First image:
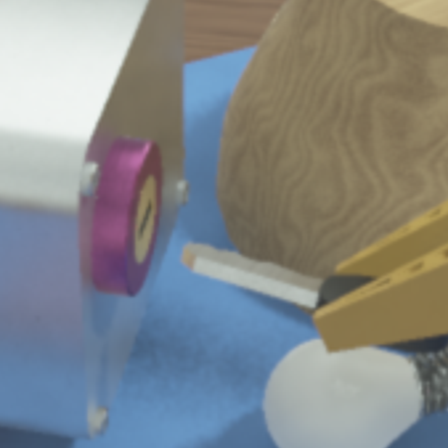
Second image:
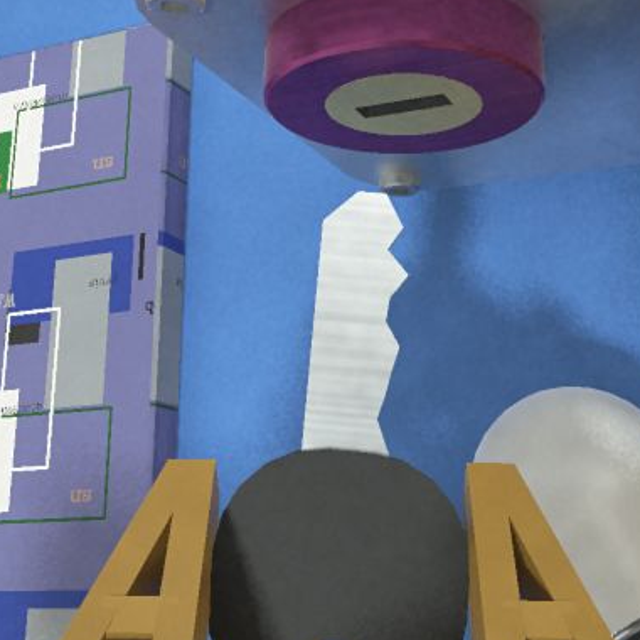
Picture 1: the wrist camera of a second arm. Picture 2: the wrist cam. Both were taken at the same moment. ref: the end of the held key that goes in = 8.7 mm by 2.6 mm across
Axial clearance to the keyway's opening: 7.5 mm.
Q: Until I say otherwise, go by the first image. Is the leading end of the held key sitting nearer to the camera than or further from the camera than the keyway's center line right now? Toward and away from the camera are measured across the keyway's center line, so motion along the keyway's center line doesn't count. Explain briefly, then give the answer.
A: The first image: tip at (184, 251), keyway at (145, 219)
The second image: tip at (372, 195), keyway at (403, 106)
Let g be the gap along the axis, d the offset away from the first image's camera, and s the offset downward in the first image
s ≈ 4.4 mm
In the first image it looks 7.1 mm out along the axis: 0.98 g + 0.19 d = 7.1
In the second image it looks -3.0 mm across the axis (right is positive): 0.94 d - 0.34 s = -3.0
Solving: g = 7.6 mm, d = -1.6 mm
Final answer: Nearer
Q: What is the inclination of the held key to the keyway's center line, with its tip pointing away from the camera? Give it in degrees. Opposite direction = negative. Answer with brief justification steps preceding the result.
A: If it were straight, the held key would be seen about 80° from end-on
It's seen about 78° from end-on
Its tail end leans 80 - 78 = 2° nearer to the camera, so its tip points further from the camera
Final answer: 2
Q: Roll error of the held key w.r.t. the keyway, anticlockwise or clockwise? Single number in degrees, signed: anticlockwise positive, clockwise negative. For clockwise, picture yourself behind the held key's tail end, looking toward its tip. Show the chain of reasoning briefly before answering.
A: Across its tip, its midline runs from (182, 259) to (186, 244)
Matched to the keyway, that would run from (183, 257) to (185, 246)
So it's rolled about 24° clockwise
Final answer: -24
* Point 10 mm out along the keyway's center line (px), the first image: (204, 227)
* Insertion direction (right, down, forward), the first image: [-0.98, -0.14, 0.14]
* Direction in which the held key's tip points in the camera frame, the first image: [-0.94, -0.29, 0.17]
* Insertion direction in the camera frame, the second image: [0.01, -0.94, 0.34]
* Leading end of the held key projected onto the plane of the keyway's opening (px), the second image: (372, 121)
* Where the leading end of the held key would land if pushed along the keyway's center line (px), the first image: (139, 245)
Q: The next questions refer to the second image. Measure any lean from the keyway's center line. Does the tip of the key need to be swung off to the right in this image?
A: No.
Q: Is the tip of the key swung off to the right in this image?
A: Yes.
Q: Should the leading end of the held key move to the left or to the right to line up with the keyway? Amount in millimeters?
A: 3.0 mm right
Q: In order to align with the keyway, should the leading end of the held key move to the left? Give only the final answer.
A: No
